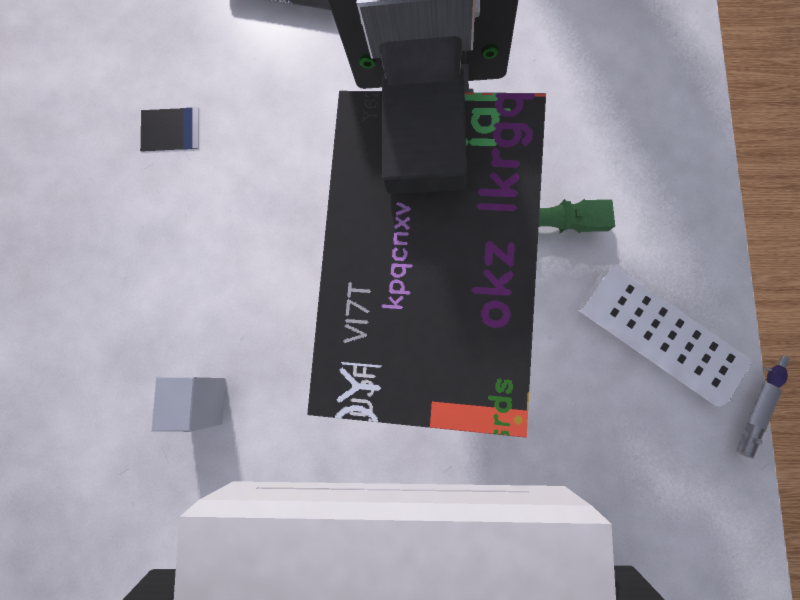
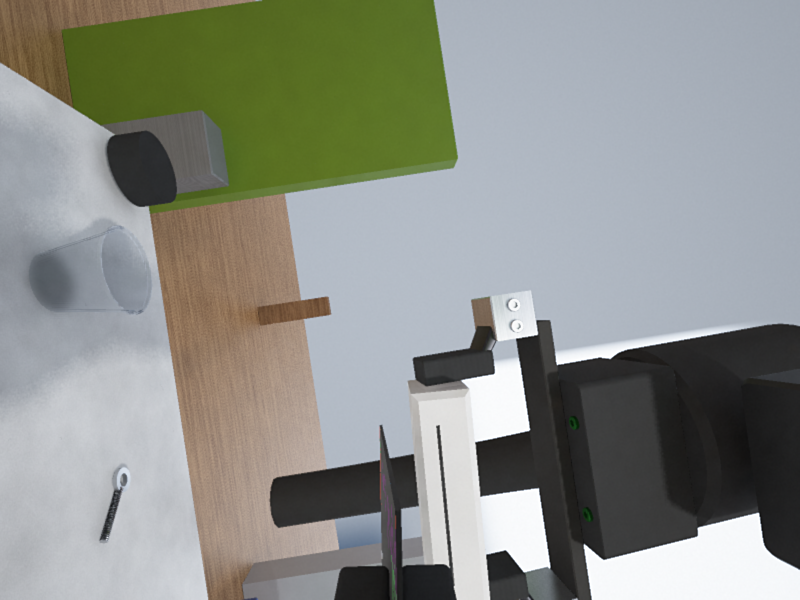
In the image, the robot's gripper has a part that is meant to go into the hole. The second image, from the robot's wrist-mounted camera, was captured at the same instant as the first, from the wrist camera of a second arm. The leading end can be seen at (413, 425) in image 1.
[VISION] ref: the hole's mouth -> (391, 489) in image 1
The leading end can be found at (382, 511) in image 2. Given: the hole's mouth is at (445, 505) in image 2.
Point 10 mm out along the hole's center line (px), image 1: (391, 438)
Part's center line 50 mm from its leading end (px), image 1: (429, 226)
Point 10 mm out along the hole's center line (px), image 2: (449, 518)
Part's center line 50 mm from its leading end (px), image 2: (389, 588)
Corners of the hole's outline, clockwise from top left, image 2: (436, 428), (440, 428), (454, 582), (450, 583)
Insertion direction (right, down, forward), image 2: [-0.02, 0.02, 1.00]
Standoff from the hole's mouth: 10.6 mm
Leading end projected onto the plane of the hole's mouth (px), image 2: (382, 498)
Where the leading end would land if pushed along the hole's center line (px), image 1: (413, 470)
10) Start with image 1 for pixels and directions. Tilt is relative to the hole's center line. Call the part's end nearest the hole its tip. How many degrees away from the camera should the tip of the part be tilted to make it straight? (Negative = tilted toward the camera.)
-3°
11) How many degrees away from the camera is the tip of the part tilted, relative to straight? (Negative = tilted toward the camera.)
3°
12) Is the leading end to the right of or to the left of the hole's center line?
Right
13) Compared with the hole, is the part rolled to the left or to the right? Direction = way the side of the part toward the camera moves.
Left
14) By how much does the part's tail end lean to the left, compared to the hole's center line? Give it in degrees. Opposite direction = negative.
-5
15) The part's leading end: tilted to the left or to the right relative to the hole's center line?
Left
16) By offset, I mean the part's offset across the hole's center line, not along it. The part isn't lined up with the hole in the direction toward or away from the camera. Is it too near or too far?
Too far
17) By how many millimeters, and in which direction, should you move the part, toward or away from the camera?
20.7 mm toward the camera
